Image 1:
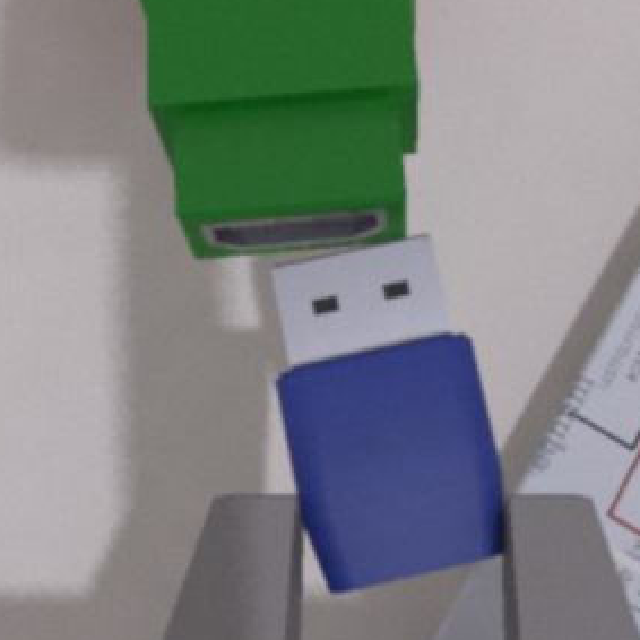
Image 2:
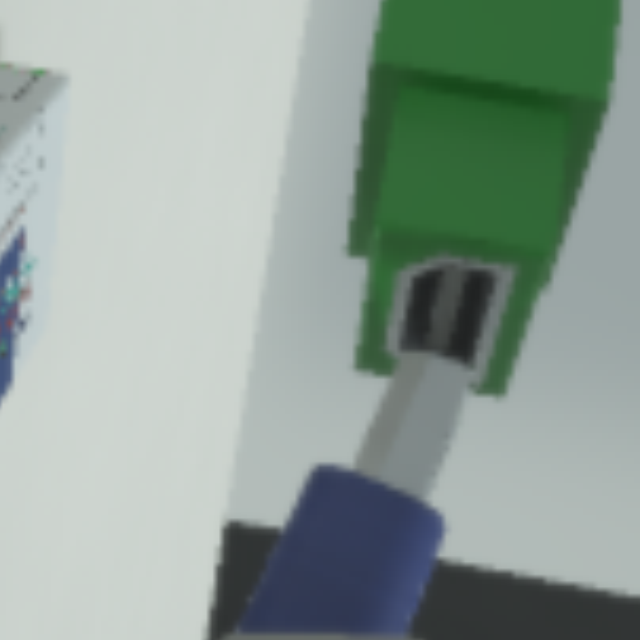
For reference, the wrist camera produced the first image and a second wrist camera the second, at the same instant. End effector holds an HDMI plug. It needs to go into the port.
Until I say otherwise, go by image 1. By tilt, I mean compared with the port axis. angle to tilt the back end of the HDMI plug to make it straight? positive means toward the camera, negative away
+13°

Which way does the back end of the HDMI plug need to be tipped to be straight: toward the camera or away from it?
The back end needs to be tipped toward the camera.

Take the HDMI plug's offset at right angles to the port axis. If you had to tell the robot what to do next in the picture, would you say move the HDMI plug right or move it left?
I'd say move it left.

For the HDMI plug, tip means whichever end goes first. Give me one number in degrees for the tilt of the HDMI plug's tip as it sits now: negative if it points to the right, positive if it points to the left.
+8°

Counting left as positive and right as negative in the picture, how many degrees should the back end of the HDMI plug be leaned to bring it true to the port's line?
8°

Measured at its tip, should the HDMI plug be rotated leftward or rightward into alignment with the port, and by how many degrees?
Rightward, 8°
